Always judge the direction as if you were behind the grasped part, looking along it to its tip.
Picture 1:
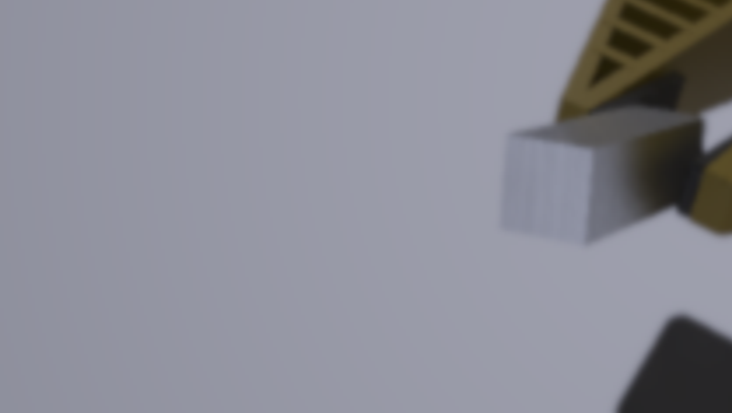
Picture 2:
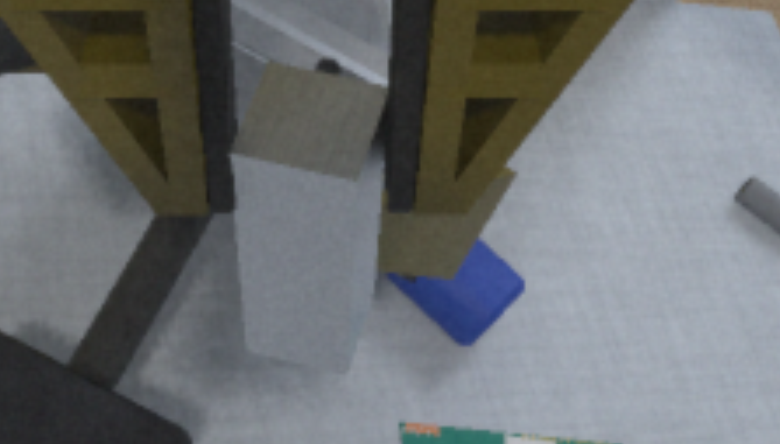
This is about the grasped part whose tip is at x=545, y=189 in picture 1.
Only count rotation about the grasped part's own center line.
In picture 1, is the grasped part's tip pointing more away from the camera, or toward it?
Toward
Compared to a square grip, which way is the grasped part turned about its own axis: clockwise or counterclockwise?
Clockwise
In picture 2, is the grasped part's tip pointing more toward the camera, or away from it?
Away
